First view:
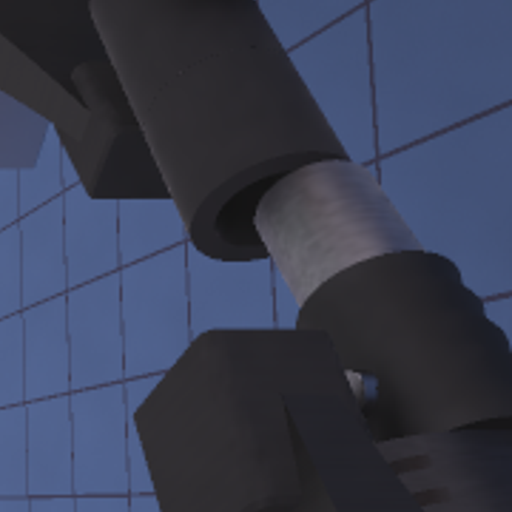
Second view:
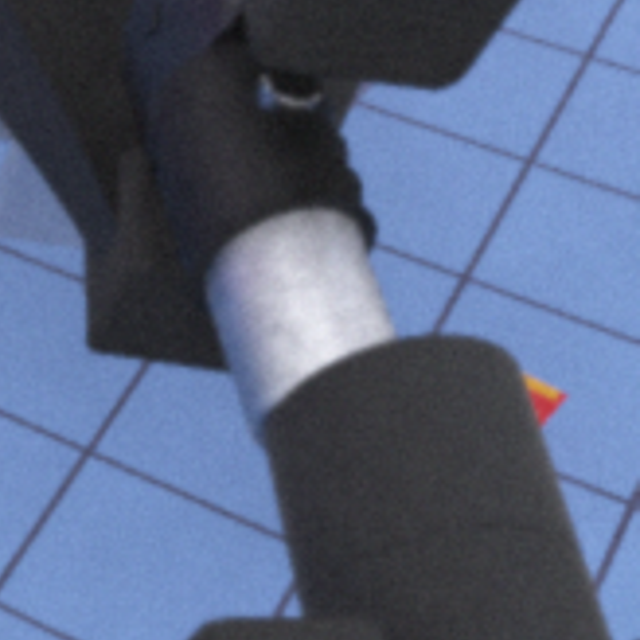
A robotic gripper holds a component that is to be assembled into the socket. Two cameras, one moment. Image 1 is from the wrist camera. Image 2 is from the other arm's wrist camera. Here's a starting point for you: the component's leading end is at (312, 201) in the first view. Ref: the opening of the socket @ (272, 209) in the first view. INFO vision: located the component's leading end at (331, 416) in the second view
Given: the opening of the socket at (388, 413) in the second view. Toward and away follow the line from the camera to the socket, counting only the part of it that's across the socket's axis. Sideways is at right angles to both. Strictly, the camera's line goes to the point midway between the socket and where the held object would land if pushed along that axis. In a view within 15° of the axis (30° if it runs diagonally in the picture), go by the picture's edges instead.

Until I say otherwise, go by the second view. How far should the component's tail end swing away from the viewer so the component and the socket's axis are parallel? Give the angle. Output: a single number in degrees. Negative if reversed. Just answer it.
6

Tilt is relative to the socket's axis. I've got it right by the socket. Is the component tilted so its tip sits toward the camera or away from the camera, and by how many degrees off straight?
Tip away from the camera, 6°

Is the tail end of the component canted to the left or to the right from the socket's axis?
Left
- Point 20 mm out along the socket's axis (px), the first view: (357, 373)
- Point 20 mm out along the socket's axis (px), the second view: (333, 210)
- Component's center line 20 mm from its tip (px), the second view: (262, 205)
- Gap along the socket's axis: 0.1 cm
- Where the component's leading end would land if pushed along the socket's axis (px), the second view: (335, 431)
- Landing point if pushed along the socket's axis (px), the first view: (306, 191)

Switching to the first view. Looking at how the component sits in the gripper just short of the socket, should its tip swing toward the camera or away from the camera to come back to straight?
Its tip should swing 6° toward the camera.
